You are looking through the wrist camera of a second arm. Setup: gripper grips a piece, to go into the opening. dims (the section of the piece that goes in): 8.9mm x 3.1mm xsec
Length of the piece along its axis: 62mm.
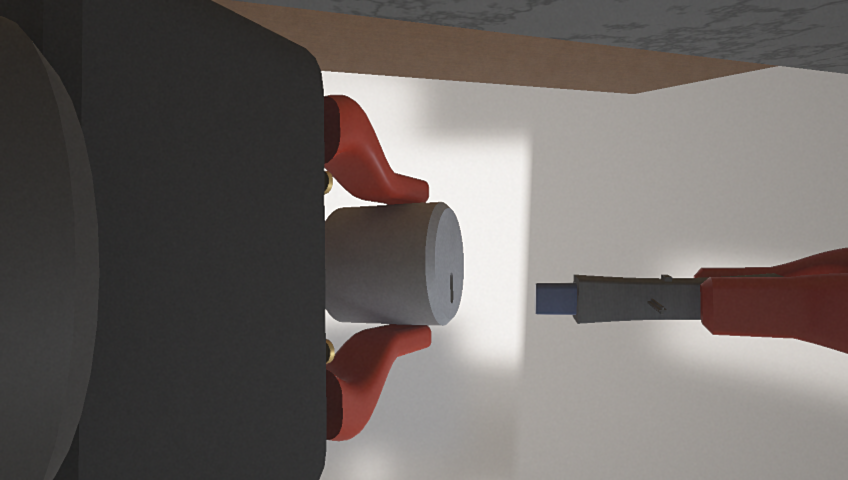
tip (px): [535, 298]
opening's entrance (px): [451, 287]
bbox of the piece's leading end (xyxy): [534, 283, 536, 313]
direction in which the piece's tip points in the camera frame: [-0.99, 0.01, 0.11]
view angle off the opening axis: 75°
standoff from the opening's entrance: 24 mm
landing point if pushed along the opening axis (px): [451, 297]
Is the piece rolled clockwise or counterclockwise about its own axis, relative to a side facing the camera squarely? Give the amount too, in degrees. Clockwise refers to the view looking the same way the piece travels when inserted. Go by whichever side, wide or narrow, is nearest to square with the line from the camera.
17° counterclockwise
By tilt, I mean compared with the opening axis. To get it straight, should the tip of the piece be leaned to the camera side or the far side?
Lean it 12° to the far side.
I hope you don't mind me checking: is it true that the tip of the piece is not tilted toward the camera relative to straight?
No
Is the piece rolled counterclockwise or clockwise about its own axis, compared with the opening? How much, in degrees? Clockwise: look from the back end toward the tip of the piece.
12° counterclockwise
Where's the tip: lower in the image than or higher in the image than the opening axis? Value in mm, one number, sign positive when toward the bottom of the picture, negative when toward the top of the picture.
3
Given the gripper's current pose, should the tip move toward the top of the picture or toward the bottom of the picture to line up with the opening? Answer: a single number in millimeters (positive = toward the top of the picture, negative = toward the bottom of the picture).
3
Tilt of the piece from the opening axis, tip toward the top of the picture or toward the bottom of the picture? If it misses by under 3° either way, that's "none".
none
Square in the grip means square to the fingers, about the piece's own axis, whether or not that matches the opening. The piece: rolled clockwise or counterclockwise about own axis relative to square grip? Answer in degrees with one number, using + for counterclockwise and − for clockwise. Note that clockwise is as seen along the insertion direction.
5
